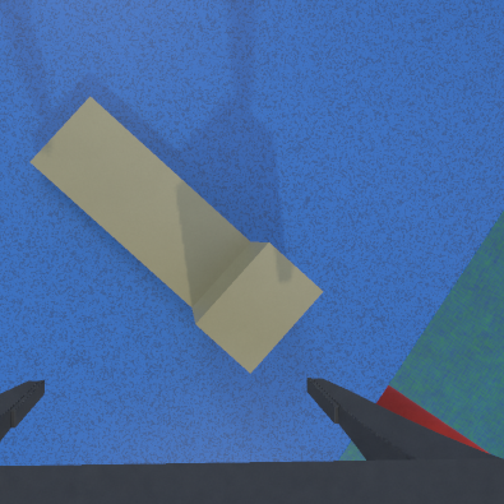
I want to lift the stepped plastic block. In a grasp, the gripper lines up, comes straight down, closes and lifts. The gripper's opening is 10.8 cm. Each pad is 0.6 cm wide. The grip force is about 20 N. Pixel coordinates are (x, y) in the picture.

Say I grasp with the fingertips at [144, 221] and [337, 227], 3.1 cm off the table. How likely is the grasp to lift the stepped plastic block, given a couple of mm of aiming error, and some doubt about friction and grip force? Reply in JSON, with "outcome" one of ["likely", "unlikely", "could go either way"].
{"outcome": "unlikely"}
